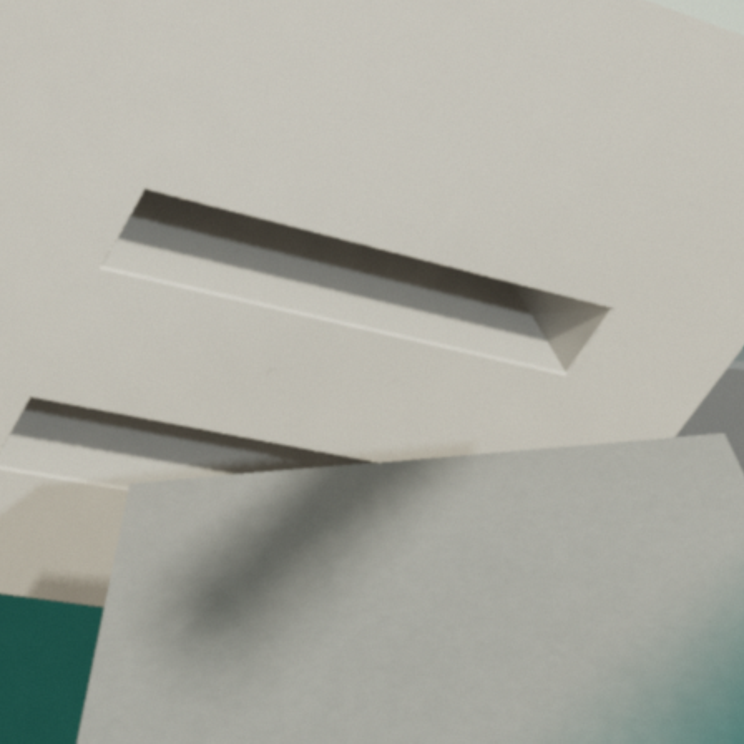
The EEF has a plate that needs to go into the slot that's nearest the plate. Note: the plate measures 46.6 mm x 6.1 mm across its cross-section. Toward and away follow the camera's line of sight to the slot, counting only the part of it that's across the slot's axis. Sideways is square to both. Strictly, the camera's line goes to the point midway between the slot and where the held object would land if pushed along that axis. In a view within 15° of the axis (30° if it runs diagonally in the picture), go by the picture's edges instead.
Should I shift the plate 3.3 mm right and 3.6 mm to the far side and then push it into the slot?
No. That move goes the wrong way. Swing the plate's rear end 8° right and 24° to the far side, pivoting on its leading end. Roll it 32° clockwise, as seen from its rear end. Move the plate 3.3 mm right and 3.6 mm to the near side. Then slide it straight in.
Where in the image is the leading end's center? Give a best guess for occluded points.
(427, 492)
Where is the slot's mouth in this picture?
(373, 289)
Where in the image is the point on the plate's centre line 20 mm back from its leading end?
(444, 634)
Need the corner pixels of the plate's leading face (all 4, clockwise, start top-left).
(129, 482), (723, 432), (726, 502), (139, 550)
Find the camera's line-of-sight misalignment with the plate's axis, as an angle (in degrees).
28
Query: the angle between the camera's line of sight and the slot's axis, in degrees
45
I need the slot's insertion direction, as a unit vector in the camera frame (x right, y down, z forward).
[-0.26, -0.56, 0.79]
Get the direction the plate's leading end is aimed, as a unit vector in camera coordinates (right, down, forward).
[0.03, -0.28, 0.96]
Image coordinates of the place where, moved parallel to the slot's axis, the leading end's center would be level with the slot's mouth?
(351, 332)
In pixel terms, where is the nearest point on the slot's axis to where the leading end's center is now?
(452, 447)
